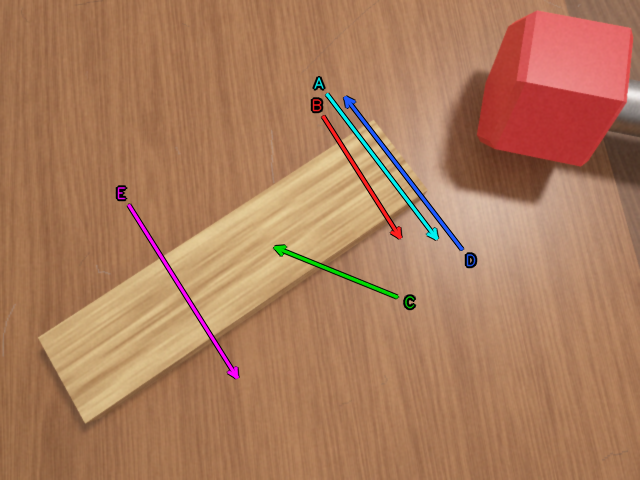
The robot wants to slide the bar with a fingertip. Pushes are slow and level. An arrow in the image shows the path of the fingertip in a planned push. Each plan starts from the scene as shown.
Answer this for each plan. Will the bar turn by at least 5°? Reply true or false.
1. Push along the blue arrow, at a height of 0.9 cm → true
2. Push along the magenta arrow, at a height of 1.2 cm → true
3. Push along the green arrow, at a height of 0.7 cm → true
